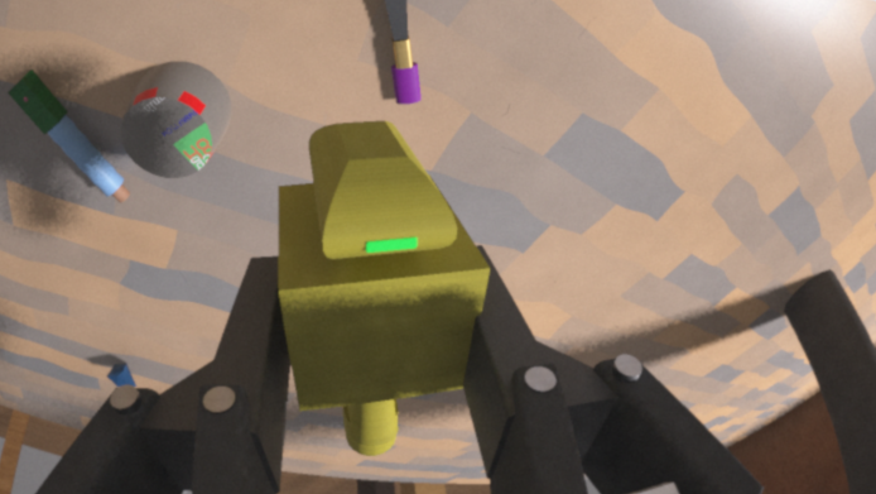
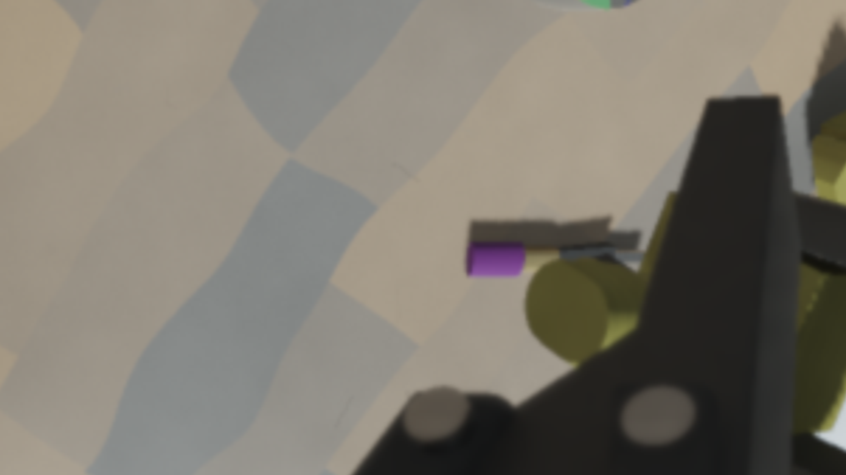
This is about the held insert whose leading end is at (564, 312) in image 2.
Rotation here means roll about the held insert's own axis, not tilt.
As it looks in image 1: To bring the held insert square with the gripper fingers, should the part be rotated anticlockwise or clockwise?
Clockwise

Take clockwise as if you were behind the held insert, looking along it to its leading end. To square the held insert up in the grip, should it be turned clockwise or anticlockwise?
Clockwise

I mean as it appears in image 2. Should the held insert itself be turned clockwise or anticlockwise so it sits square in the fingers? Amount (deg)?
Anticlockwise, 6°
